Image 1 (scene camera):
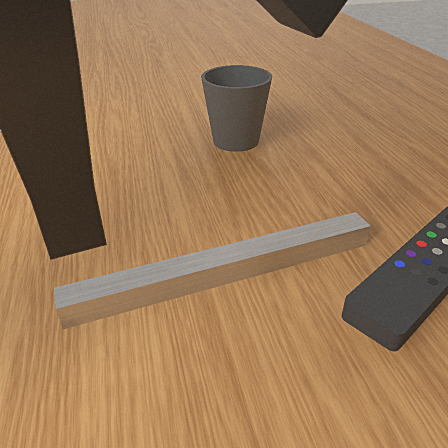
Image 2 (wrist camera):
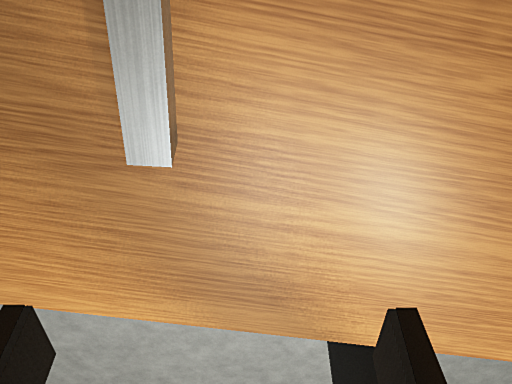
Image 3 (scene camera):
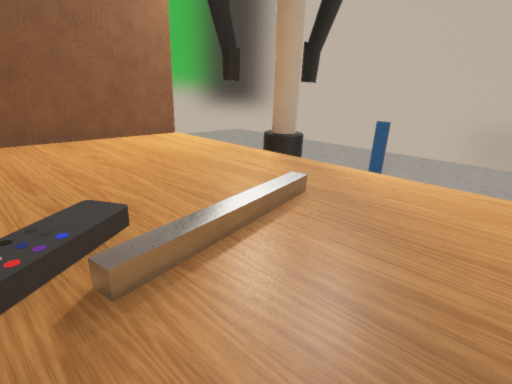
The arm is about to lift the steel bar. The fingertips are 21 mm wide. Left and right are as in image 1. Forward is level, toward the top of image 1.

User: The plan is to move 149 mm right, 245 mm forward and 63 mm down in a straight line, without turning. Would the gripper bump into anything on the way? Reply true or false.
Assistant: true
